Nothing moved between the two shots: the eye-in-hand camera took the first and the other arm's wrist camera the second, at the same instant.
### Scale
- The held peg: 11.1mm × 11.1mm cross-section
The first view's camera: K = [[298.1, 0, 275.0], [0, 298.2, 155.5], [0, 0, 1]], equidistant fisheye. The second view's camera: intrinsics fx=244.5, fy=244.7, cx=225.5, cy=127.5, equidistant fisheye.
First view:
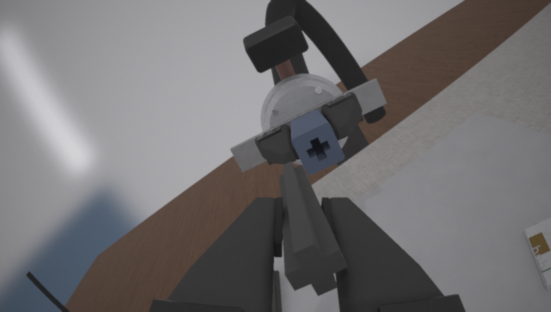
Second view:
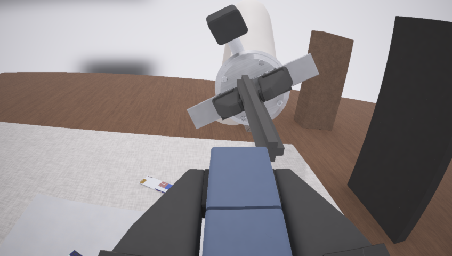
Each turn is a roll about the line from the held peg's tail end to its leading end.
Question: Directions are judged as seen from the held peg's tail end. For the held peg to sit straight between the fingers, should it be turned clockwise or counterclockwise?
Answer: clockwise
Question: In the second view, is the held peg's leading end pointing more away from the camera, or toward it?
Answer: toward
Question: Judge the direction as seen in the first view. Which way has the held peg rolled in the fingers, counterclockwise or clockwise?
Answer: counterclockwise
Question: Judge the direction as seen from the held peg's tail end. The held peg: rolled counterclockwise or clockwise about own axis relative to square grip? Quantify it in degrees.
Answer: 27° counterclockwise
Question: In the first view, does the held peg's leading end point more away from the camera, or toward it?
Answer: away
